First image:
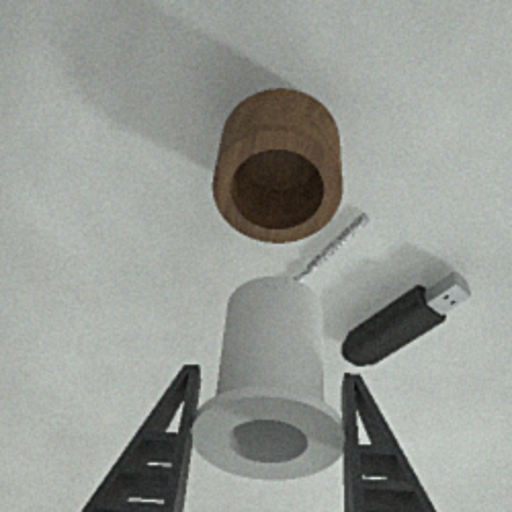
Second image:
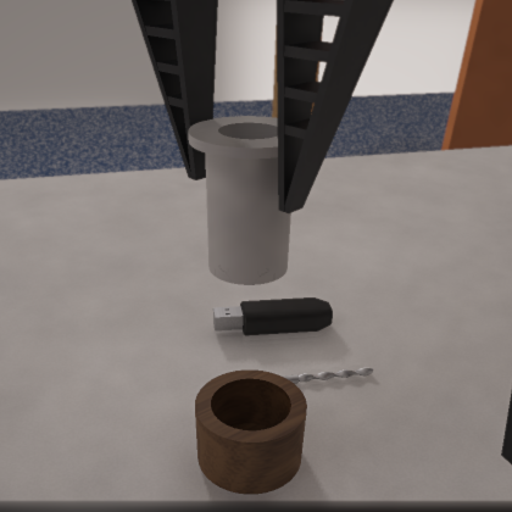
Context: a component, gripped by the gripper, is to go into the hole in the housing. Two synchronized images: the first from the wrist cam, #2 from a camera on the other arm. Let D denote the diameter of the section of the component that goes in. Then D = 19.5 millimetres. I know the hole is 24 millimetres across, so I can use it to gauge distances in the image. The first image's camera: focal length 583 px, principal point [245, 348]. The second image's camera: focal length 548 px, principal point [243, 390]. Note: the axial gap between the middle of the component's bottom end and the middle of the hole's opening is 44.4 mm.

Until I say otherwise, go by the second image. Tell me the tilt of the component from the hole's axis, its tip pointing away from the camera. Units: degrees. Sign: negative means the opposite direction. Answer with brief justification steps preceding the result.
Tip at [248, 266]
30 mm back along its center line: [250, 136]
If it were straight, that would be at [250, 136]
The difference has a component of 0.1 px further from the camera
At about 1.25 px/mm, that's 0.1 / 1.25 = 0.1 mm
Its rear end leans asin(0.1 / 30) = 0° that way
Answer: 0
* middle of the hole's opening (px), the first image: [277, 191]
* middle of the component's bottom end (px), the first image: [274, 311]
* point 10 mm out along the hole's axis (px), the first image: [275, 215]
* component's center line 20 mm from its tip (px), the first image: [270, 389]
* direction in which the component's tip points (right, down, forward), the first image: [0.07, -0.75, 0.65]
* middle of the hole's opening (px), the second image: [250, 403]
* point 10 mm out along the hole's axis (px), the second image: [251, 376]
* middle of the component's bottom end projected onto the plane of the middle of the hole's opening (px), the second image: [245, 403]
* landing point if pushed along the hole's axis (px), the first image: [281, 187]
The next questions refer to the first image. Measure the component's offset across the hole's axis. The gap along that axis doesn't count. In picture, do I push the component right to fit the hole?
No
